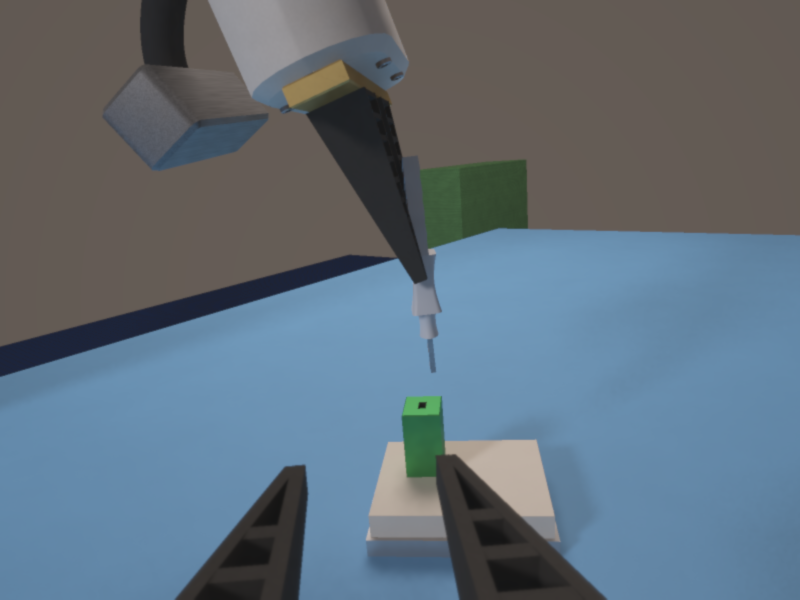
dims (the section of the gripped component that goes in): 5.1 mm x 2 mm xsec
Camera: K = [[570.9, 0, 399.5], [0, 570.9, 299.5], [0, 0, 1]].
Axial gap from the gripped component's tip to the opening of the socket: 19 mm
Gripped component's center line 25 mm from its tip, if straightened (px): (428, 306)
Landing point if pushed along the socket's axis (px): (436, 415)
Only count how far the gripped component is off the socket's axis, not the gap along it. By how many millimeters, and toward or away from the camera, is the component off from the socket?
10 mm toward the camera.
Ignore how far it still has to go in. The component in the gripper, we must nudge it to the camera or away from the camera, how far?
Away from the camera, 10 mm.
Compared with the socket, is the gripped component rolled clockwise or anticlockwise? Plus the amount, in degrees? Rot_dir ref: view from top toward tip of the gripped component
Can't tell exactly from this view: probably between 2° anticlockwise and 37° anticlockwise. I'd look again from closer, or from another side.
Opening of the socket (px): (422, 405)
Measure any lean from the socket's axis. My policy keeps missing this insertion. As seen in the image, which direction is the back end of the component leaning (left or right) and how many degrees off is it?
Left, 2 degrees
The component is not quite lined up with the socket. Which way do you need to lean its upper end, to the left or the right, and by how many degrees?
To the right, 2°
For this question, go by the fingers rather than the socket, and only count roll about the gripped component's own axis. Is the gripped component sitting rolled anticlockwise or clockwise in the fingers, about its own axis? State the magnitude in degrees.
Hard to tell from this view: probably between 13° clockwise and 22° anticlockwise. A closer look or another angle would help.
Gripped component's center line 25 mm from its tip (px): (426, 306)
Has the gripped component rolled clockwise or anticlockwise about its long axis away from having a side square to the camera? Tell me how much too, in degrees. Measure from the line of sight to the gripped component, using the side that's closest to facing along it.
Hard to tell from this view: somewhere between 12° clockwise and 22° anticlockwise. I'd look again from closer, or from another side.
